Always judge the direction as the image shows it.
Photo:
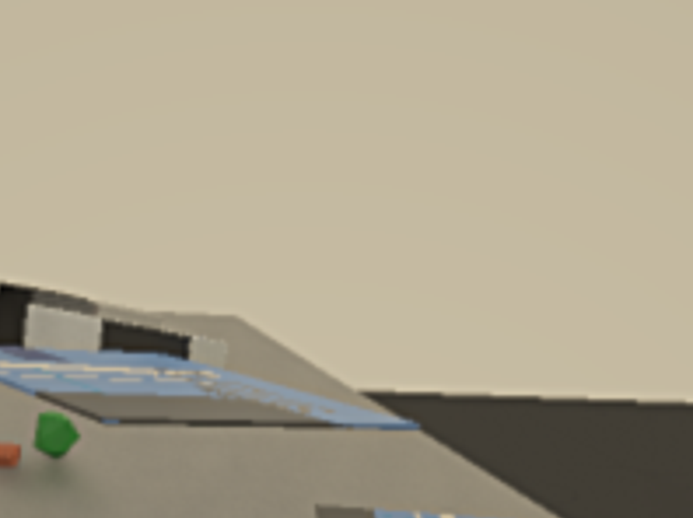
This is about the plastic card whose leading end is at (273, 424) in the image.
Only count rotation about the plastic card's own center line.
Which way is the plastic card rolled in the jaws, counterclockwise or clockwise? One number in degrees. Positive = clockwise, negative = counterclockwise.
-6.1
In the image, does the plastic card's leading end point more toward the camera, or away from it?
Toward
